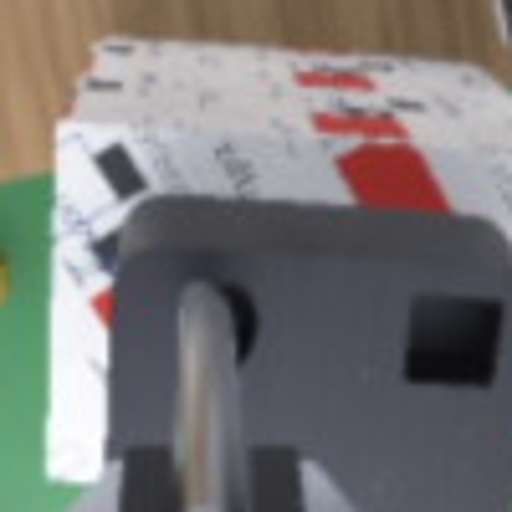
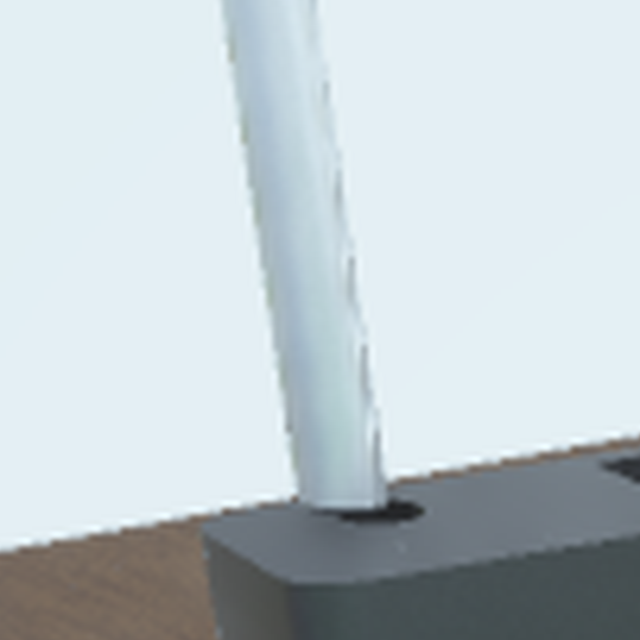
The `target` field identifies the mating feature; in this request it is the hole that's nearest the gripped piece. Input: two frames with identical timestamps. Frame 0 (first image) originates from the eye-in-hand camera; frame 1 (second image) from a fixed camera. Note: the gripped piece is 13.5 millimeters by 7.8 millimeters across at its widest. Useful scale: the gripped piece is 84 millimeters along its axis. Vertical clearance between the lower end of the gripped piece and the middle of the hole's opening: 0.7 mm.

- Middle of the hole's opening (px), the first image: (228, 326)
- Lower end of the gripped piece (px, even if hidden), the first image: (207, 317)
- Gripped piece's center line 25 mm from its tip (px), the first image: (208, 371)
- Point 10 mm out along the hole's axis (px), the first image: (230, 347)
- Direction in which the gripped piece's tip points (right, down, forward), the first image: [-0.01, -0.46, 0.89]
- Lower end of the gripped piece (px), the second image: (343, 508)
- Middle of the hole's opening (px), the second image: (379, 511)
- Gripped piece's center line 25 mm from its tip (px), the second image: (312, 297)
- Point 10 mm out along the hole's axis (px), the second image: (367, 428)
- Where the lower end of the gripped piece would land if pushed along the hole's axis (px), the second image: (344, 514)
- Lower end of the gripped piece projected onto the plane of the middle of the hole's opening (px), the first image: (207, 315)
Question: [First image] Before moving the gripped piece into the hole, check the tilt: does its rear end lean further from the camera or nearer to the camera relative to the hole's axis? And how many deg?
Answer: 0°
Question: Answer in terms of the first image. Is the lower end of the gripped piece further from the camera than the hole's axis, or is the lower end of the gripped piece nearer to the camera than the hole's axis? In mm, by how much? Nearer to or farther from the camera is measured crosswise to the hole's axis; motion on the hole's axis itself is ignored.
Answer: 2 mm nearer
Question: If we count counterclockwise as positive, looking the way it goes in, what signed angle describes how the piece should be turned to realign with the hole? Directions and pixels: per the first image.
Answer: -24°
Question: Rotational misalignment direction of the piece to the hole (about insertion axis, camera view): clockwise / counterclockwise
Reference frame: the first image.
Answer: counterclockwise
